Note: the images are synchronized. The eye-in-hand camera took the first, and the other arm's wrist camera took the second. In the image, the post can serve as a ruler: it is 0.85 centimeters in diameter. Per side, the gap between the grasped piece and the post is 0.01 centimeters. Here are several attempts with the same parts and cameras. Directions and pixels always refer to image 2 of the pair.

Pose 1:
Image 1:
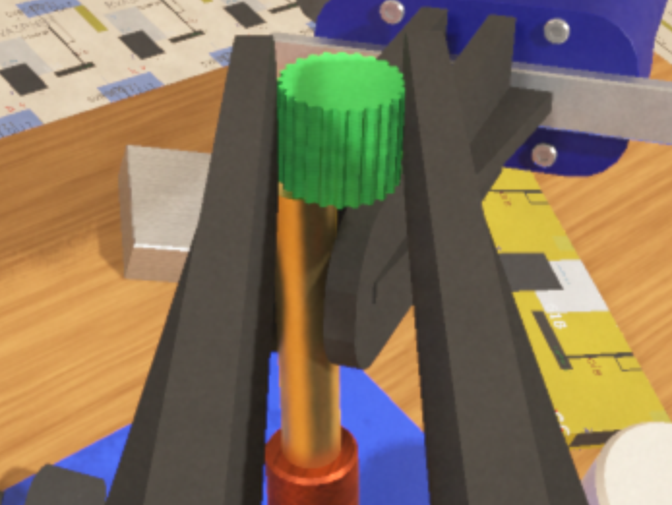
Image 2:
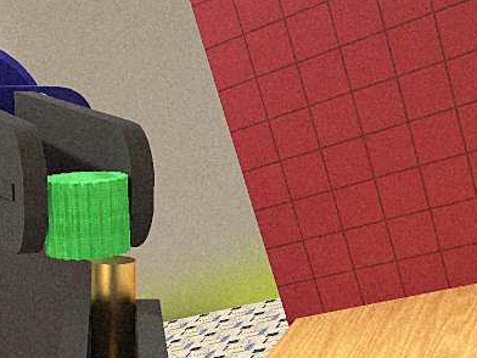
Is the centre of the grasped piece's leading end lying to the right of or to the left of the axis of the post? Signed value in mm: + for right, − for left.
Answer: -5
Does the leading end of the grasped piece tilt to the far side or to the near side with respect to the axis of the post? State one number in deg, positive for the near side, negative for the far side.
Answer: -1
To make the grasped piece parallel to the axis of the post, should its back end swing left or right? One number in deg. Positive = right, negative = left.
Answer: 3

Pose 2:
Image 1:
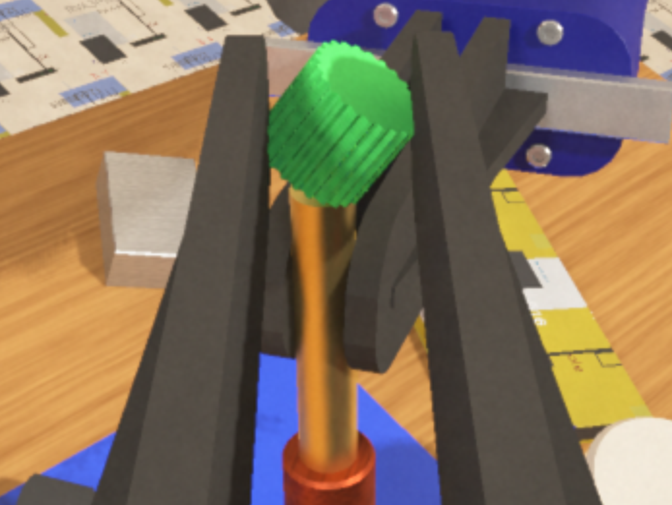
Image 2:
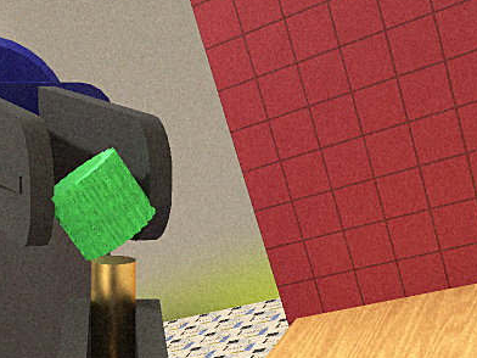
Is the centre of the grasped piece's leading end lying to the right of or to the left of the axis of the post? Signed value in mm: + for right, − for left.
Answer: 1
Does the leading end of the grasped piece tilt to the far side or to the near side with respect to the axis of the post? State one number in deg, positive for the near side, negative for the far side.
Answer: -5
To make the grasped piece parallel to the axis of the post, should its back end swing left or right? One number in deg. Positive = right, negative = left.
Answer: 34

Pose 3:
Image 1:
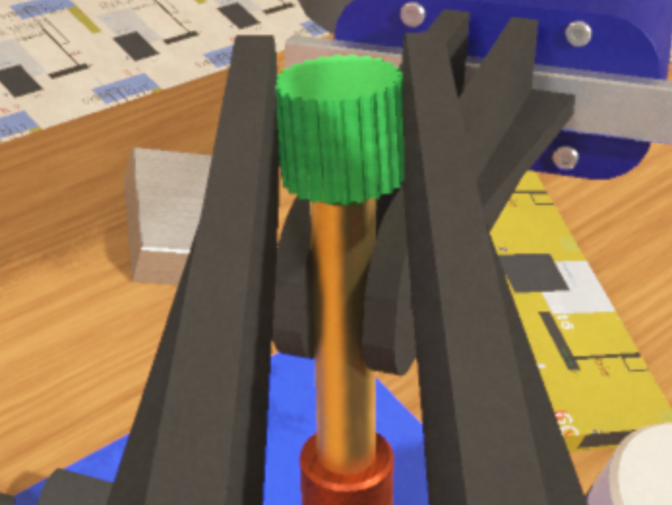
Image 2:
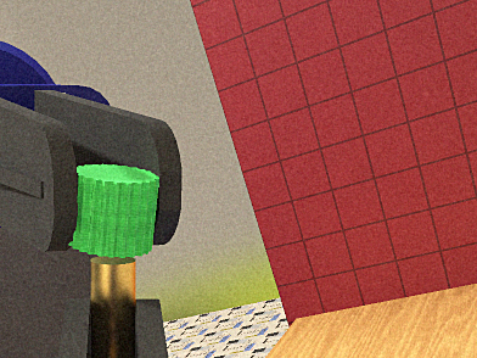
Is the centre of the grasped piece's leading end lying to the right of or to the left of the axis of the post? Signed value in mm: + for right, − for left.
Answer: -1
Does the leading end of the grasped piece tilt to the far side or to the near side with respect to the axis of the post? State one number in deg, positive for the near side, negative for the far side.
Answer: -5
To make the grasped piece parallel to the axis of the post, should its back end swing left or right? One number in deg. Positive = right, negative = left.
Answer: -5

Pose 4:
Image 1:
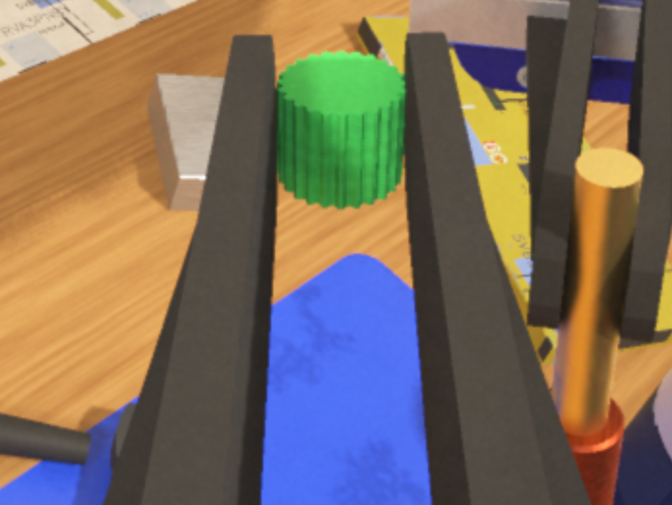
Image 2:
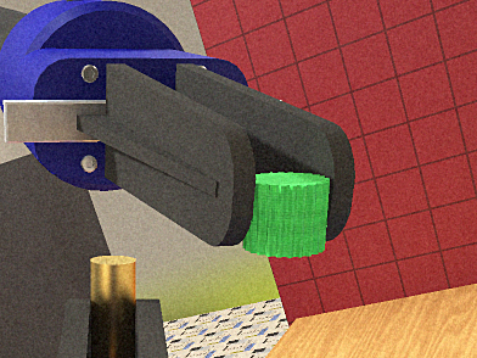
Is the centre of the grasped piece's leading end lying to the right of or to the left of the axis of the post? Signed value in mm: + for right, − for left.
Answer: 32
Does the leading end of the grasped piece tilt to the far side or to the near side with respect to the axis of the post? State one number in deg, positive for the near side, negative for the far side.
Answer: -3
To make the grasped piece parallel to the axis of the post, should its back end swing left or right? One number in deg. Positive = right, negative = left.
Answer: 1

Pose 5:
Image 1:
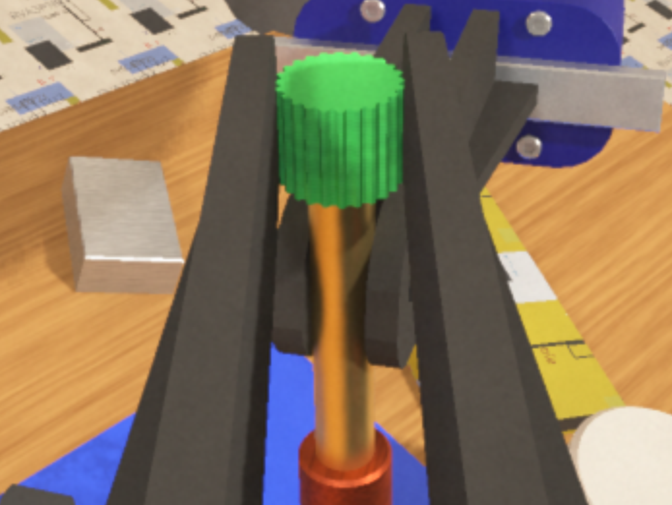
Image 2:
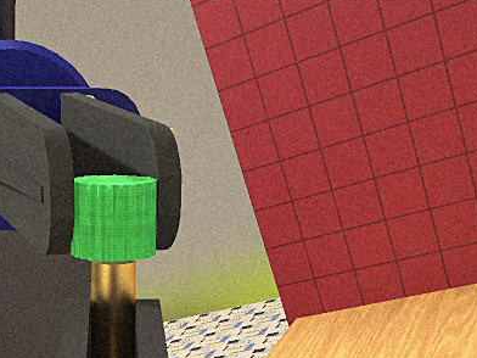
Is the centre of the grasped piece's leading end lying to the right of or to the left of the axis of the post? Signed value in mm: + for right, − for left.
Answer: 0
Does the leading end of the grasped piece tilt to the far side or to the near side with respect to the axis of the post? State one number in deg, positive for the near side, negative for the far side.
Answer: 0
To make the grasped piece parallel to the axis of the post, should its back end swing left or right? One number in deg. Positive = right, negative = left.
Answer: 0

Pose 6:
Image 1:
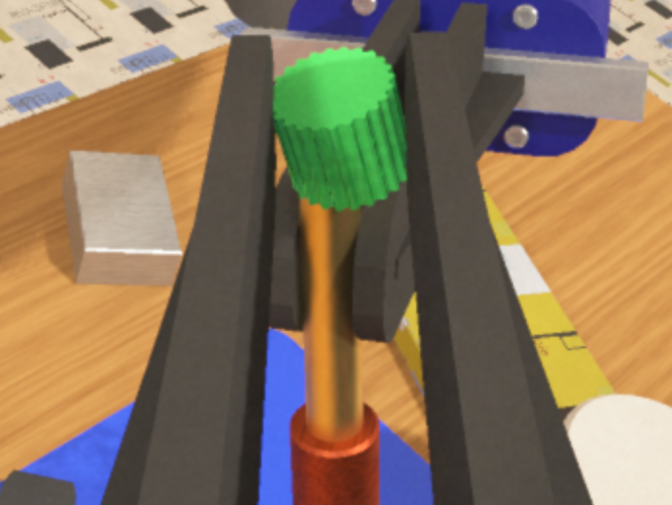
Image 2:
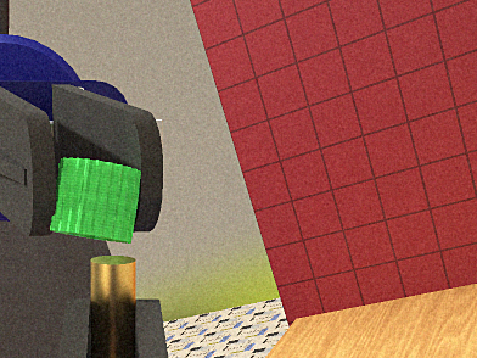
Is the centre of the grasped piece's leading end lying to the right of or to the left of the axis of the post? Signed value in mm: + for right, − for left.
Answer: -4
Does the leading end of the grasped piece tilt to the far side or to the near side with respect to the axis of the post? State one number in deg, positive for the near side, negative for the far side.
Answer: 13
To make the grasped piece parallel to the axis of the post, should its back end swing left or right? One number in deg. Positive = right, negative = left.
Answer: -9
